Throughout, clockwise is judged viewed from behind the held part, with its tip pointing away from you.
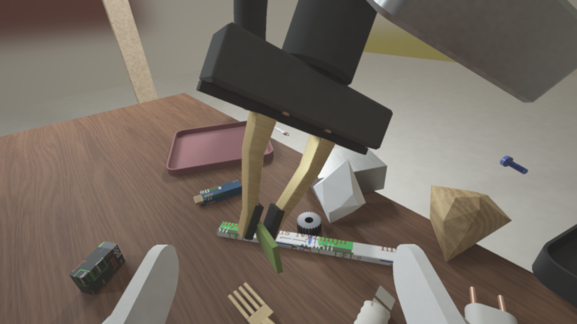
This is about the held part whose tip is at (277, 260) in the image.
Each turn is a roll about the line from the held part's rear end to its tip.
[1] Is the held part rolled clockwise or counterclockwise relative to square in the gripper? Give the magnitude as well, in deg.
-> clockwise, 31°
